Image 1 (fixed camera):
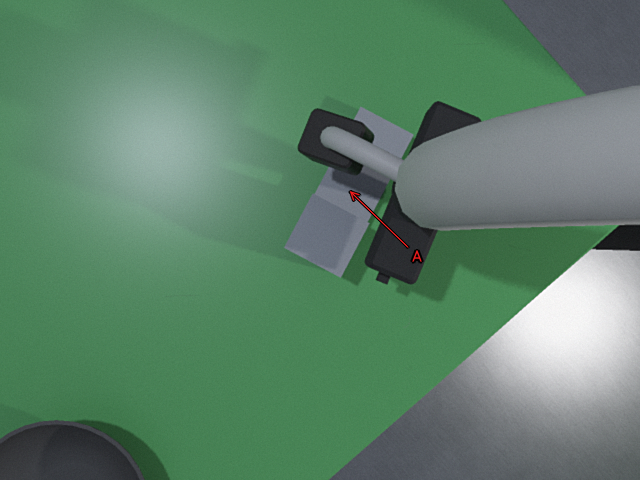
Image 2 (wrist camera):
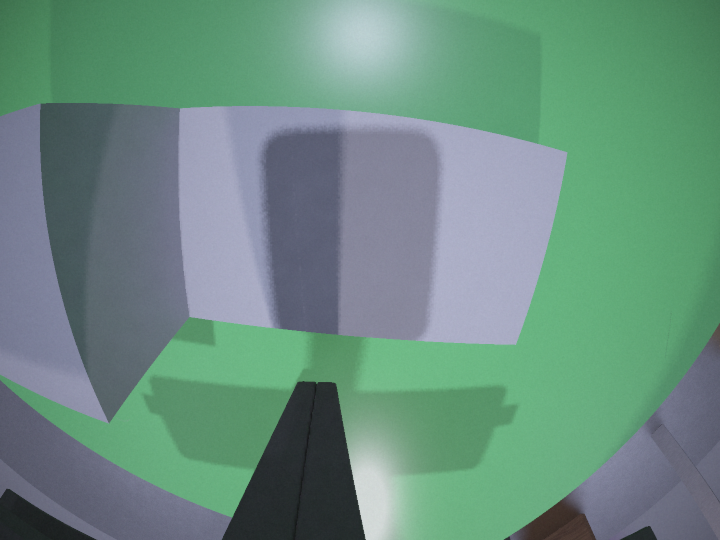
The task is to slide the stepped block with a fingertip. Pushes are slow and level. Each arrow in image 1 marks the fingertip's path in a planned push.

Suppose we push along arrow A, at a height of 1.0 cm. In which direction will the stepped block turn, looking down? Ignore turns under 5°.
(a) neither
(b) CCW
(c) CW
b

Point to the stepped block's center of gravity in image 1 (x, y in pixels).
(338, 212)
